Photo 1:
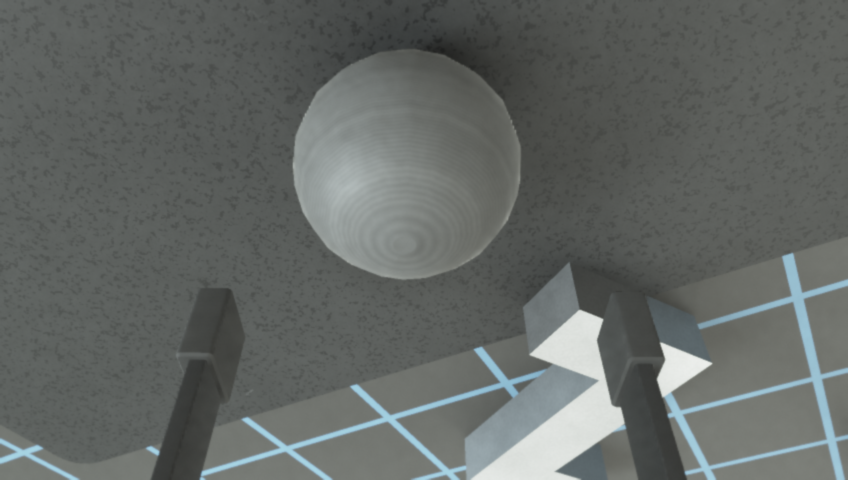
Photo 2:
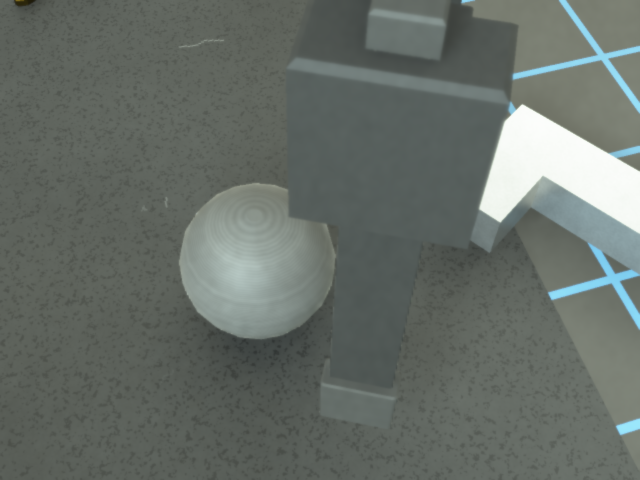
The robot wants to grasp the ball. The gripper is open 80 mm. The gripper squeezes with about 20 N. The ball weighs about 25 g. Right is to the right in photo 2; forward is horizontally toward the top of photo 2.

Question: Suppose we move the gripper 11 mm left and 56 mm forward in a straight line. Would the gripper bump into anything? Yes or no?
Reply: Yes
